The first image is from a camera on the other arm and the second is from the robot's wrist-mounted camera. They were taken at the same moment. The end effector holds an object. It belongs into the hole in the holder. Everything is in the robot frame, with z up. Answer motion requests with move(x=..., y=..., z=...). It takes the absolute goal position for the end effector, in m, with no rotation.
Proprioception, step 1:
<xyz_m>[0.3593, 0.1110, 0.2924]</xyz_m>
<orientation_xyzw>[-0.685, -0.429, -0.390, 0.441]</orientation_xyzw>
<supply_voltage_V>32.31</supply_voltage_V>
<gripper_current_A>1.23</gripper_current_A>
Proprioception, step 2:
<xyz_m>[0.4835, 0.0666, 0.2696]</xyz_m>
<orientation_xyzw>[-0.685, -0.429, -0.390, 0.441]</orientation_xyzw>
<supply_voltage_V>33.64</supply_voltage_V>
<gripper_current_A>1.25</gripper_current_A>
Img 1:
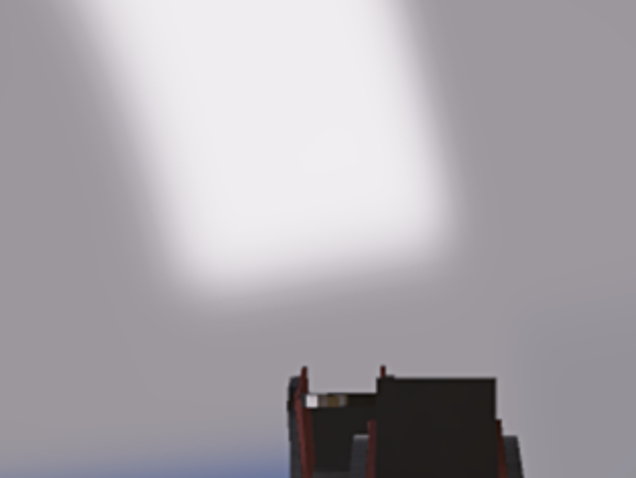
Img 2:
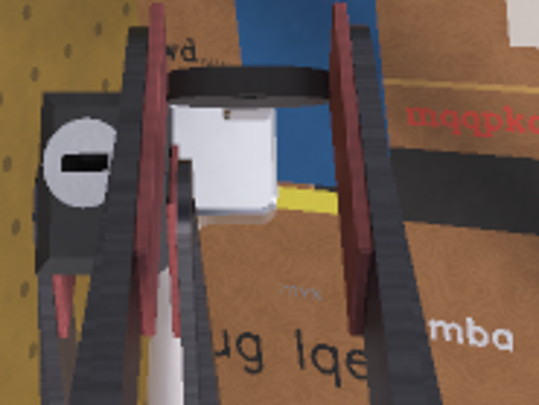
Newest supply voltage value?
33.64 V

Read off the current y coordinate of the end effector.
0.0666 m

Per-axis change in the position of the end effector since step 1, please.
[0.1242, -0.0444, -0.0228]
